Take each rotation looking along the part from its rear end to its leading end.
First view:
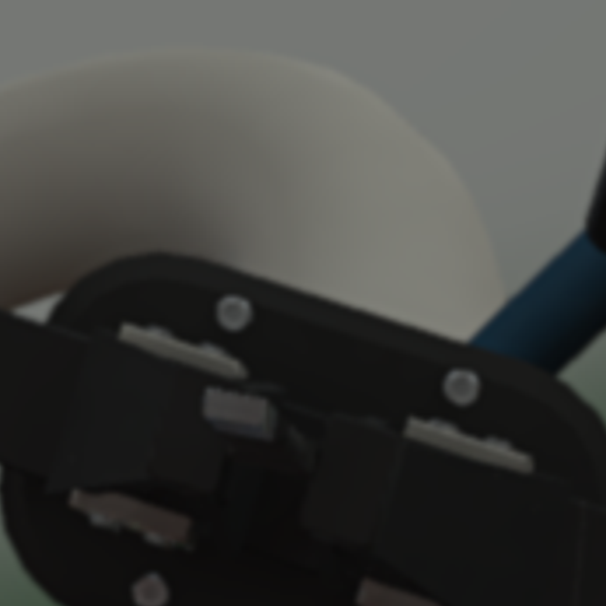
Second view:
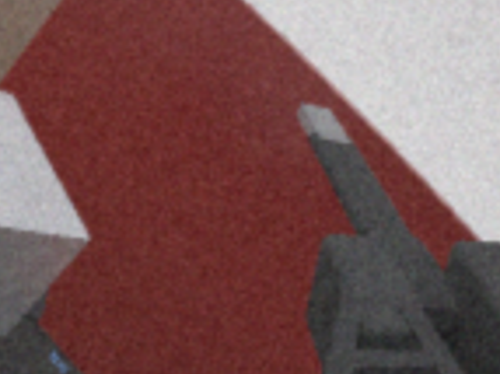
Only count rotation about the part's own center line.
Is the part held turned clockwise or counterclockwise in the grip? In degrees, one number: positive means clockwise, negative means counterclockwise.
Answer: 8
